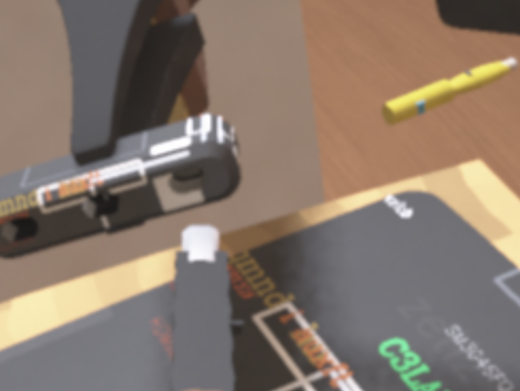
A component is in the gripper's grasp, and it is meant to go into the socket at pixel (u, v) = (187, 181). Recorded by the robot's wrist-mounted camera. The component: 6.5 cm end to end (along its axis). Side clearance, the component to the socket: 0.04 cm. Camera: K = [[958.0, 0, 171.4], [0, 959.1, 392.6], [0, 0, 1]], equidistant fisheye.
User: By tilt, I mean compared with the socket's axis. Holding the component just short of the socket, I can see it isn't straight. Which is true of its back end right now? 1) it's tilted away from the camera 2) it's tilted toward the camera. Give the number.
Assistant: 1
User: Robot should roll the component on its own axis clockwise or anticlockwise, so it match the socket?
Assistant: anticlockwise
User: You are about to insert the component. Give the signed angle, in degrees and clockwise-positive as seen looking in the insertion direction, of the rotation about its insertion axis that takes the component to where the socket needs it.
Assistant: -18.0°
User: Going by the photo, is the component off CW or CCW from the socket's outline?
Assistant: It's off 18.0° CW.
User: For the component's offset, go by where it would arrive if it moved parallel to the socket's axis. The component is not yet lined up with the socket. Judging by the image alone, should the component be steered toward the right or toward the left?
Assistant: Toward the left
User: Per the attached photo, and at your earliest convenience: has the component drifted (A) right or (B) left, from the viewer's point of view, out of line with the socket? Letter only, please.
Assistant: A
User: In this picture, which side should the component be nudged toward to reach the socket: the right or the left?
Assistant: It should be nudged toward the left.
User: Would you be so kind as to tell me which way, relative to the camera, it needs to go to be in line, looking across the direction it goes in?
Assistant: Toward the camera
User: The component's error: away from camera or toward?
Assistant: Away from the camera.
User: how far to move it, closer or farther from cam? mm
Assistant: closer, 7.3 mm
